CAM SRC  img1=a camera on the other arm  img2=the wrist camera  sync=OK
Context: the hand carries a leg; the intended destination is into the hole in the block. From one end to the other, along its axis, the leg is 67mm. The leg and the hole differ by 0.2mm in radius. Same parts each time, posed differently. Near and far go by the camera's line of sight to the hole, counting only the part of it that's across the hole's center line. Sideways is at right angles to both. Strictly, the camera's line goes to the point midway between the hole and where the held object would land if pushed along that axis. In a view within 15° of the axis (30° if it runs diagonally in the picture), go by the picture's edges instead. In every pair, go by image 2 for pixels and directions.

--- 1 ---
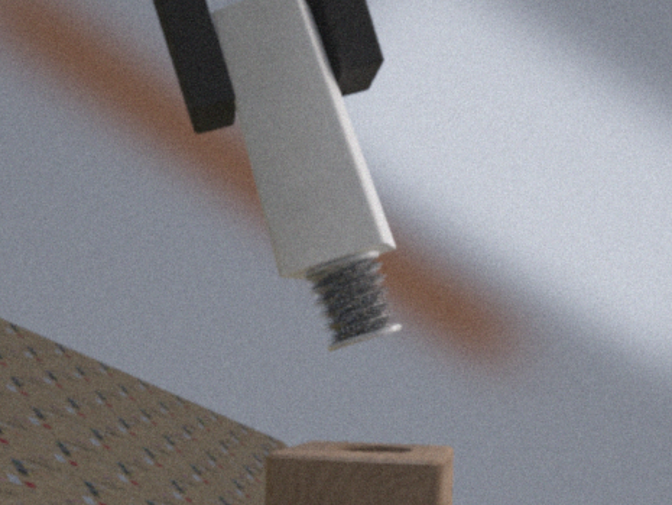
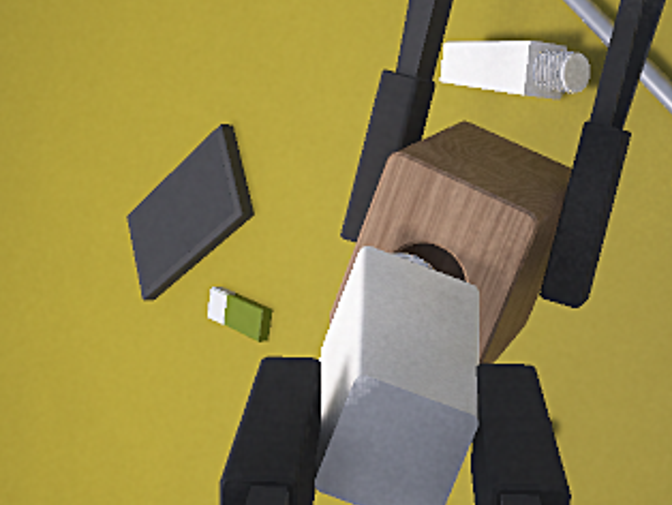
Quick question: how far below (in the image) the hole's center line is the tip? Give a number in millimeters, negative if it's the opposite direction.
-4.3

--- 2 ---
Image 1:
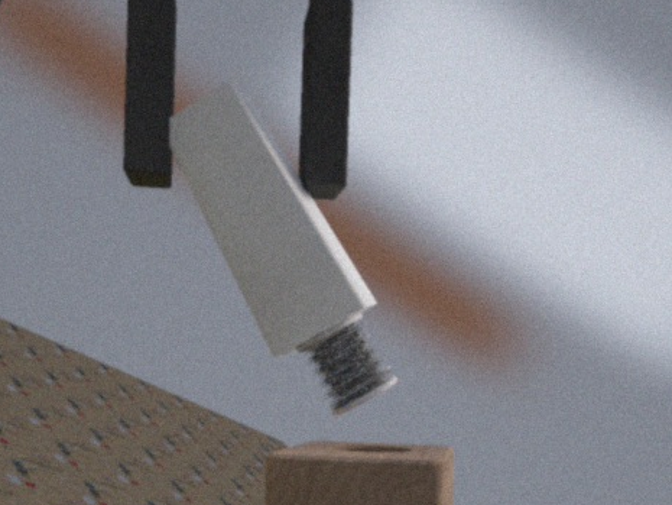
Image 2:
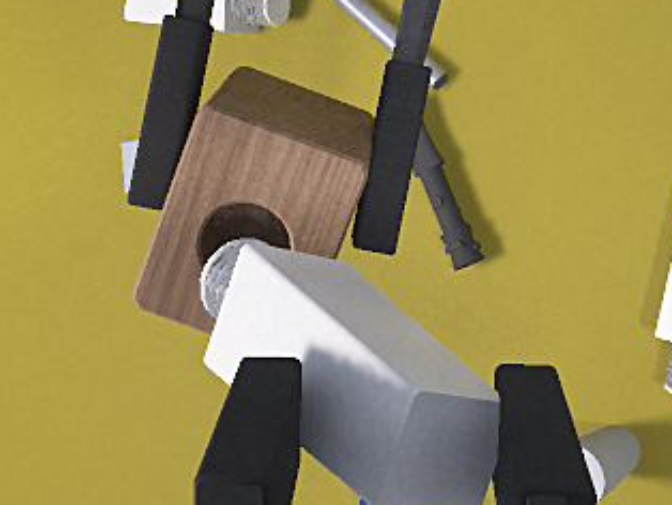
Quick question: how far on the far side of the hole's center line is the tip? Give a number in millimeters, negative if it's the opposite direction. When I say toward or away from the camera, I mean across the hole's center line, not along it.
2.2

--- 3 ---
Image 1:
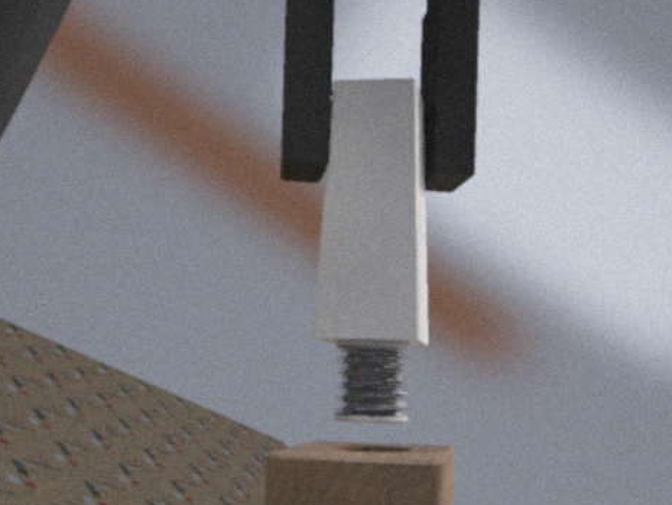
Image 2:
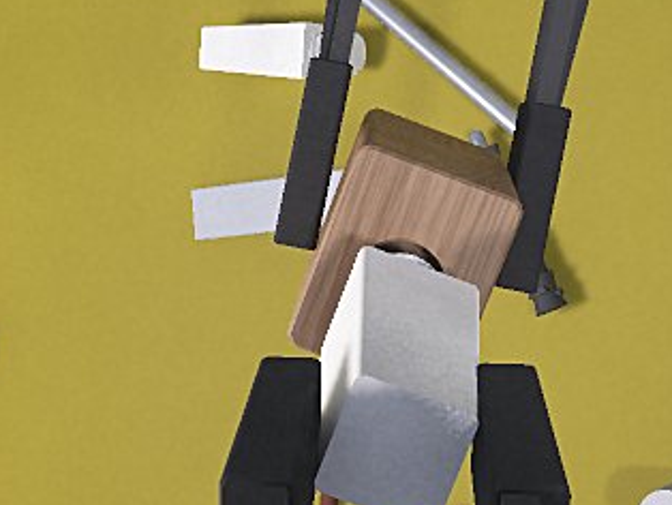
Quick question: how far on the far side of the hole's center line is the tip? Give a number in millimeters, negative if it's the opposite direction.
0.0

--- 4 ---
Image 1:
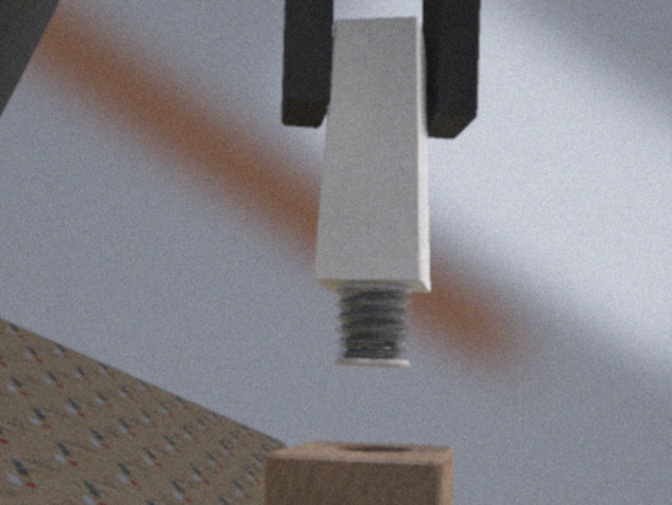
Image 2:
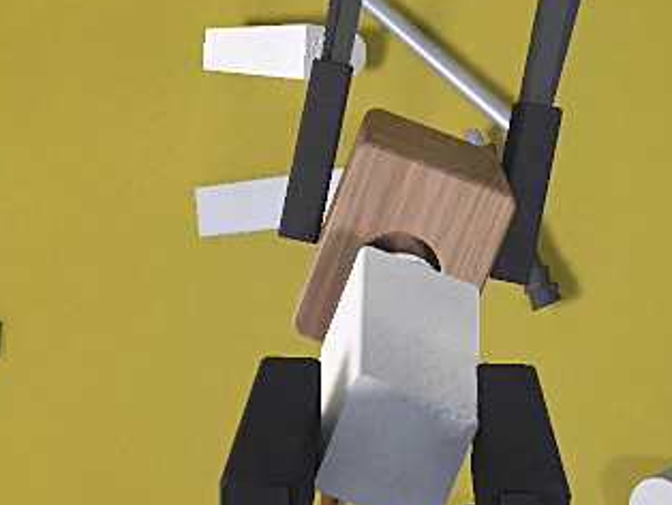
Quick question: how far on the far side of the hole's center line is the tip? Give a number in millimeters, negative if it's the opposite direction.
-1.6

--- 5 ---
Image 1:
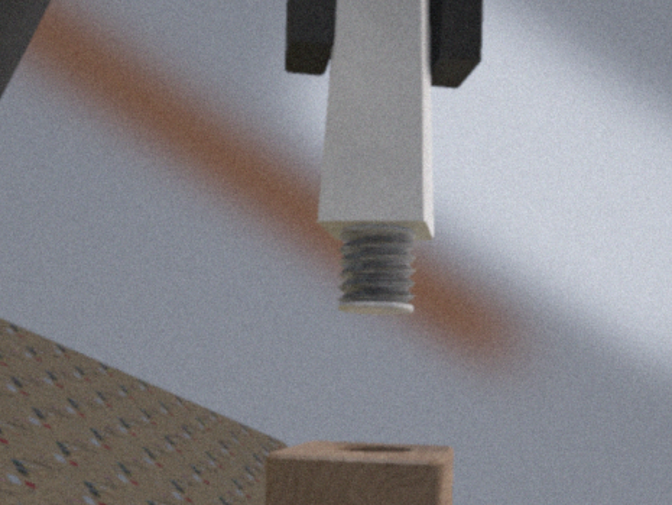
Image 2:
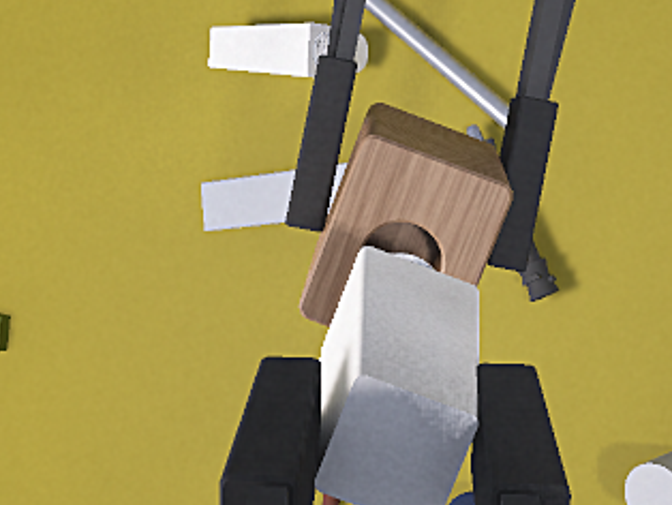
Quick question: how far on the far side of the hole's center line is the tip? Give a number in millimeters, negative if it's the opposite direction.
-2.0
